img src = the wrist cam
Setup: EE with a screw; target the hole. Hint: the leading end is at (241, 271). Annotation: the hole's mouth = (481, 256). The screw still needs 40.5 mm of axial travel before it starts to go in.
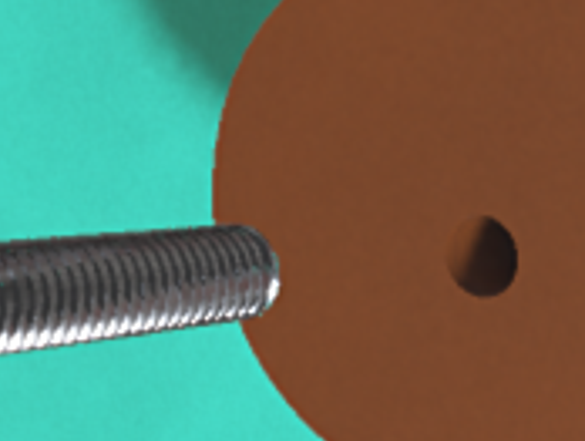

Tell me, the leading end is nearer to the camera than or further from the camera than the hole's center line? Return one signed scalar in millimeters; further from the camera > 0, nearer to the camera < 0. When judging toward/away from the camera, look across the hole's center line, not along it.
-2.8
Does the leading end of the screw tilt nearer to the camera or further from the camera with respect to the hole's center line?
further
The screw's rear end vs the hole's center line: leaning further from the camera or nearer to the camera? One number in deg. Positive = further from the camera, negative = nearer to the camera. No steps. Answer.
-3
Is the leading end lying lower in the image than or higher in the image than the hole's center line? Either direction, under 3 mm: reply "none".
higher
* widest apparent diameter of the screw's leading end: 95 px
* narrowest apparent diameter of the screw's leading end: 77 px
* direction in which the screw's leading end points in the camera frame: [0.49, -0.15, 0.86]
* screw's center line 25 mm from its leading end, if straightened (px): (35, 335)
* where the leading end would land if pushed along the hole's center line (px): (487, 196)
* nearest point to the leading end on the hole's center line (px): (237, 342)
